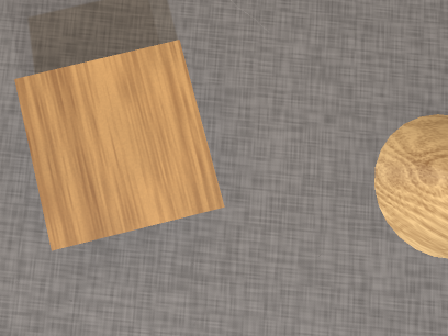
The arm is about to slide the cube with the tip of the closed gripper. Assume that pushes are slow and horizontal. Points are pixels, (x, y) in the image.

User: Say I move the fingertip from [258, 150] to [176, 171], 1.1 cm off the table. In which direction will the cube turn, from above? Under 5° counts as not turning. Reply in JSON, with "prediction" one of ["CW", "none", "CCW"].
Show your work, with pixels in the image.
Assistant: In the image, it goes mostly left.
The center of mass is at [118, 147].
The push's line passes below the center of mass.
Pushing left, below the center of mass, turns it clockwise.
Answer: {"prediction": "CW"}
